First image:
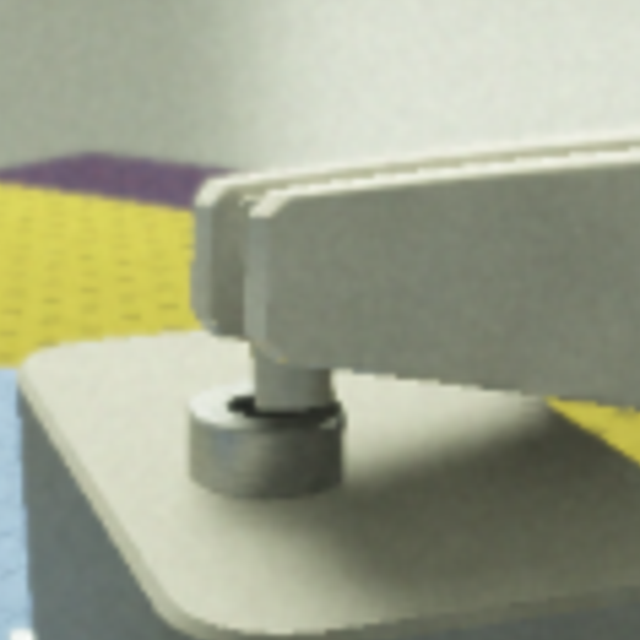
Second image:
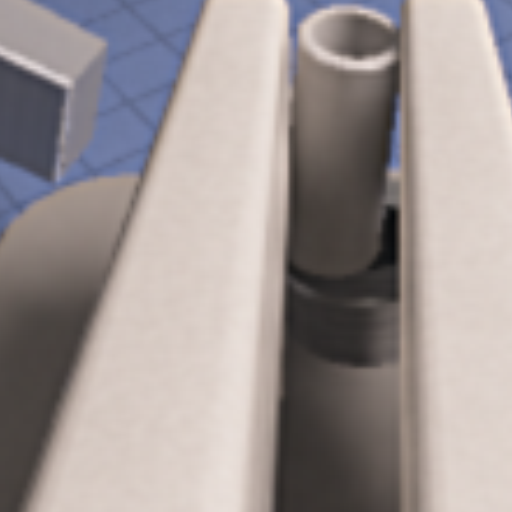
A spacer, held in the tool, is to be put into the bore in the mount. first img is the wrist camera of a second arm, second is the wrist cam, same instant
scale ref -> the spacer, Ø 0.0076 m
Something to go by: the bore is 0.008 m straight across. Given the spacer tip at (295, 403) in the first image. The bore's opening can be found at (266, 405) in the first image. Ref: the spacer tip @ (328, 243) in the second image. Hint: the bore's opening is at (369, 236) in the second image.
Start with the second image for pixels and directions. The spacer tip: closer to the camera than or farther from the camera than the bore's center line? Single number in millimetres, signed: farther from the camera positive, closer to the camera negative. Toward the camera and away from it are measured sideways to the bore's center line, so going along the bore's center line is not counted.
-1.2
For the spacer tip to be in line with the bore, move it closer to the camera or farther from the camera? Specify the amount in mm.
1.2 mm farther
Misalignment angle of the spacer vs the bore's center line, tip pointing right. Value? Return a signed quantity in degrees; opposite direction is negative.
-12
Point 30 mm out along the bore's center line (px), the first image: (268, 90)
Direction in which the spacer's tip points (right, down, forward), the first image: [0.08, 0.95, 0.30]
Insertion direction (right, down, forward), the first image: [0.01, 0.88, 0.48]
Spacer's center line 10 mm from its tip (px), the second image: (340, 140)
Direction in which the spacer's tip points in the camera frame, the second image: [-0.14, 0.76, 0.63]
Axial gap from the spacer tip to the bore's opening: 0.9 mm
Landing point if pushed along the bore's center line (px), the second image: (330, 252)
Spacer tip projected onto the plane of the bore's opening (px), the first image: (294, 412)
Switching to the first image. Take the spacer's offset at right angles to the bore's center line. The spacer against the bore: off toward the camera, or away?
toward the camera
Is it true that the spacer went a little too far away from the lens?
No
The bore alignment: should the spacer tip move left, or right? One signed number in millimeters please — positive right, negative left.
-2.7
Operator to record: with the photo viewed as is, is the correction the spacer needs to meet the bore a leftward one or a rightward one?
Leftward
